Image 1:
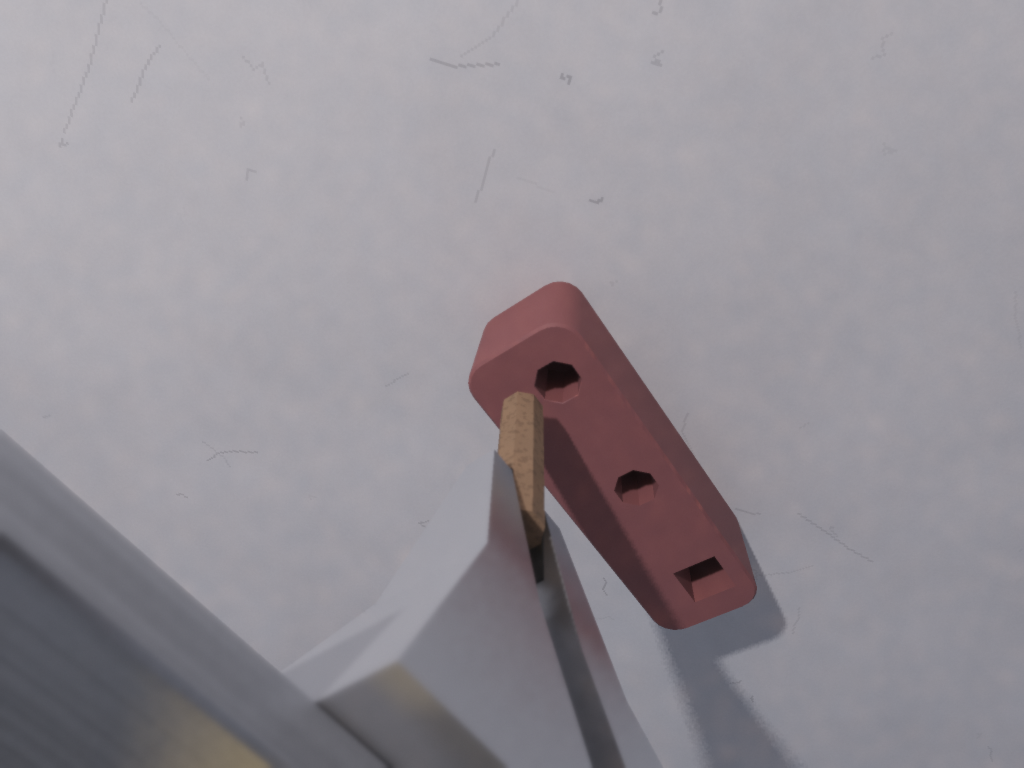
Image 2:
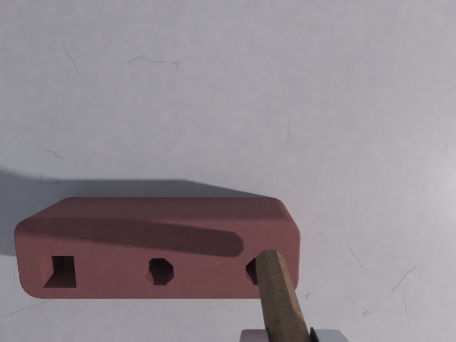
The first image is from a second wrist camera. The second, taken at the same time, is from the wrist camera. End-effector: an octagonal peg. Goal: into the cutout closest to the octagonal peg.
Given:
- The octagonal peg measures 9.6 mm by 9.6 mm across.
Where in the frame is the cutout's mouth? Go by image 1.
(558, 382)
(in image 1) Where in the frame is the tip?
(522, 410)
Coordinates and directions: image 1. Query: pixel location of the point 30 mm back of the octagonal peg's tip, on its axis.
(519, 480)
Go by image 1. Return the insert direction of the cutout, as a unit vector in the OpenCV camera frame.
[0.10, -0.48, 0.87]
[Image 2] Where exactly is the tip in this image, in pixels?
(269, 262)
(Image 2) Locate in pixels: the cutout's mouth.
(259, 271)
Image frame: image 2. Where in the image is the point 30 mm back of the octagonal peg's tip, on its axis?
(285, 328)
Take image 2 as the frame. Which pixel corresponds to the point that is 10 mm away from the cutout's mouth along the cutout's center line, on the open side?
(262, 286)
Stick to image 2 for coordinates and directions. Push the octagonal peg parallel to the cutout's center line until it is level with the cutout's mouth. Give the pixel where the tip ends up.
(266, 250)
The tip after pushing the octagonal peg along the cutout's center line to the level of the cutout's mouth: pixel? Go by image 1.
(525, 391)
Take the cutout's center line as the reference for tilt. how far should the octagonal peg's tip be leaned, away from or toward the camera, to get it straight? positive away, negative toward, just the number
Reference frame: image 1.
-3.0°
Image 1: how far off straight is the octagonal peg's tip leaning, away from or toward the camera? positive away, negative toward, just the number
+3.0°
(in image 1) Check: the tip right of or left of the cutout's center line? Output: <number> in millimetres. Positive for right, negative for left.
-7.9
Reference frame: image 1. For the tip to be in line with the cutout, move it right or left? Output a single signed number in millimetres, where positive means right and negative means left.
7.9
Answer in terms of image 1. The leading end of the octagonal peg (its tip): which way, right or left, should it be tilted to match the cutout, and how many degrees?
Right, 3.4°
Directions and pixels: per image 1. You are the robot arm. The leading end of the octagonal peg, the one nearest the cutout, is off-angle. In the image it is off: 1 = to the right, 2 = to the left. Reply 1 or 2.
2
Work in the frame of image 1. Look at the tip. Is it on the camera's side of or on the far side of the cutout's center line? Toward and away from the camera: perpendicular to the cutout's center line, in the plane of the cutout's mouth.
Far side
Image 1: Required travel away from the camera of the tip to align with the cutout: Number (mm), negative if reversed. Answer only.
-3.8
